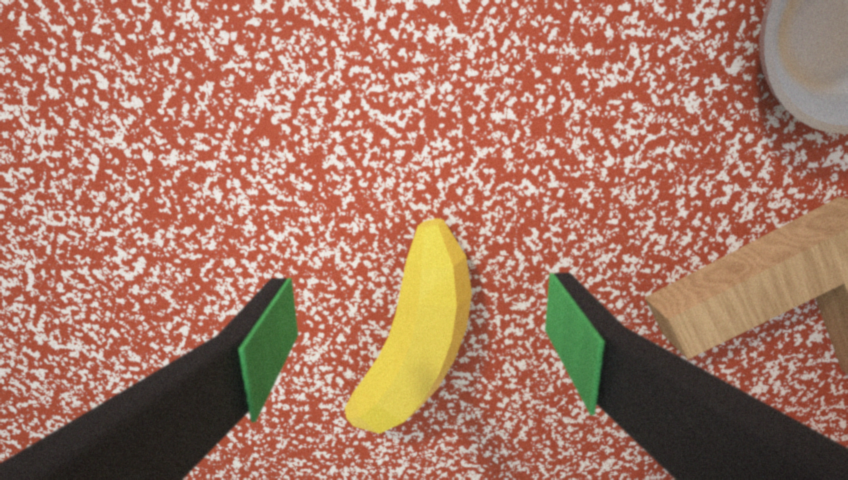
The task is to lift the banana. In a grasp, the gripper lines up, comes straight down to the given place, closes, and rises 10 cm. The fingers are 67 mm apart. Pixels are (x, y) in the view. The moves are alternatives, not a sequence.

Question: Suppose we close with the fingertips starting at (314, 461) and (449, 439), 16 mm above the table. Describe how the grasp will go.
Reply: The fingers miss it, and close on air.

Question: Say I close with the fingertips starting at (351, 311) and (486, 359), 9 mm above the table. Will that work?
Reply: Yes.
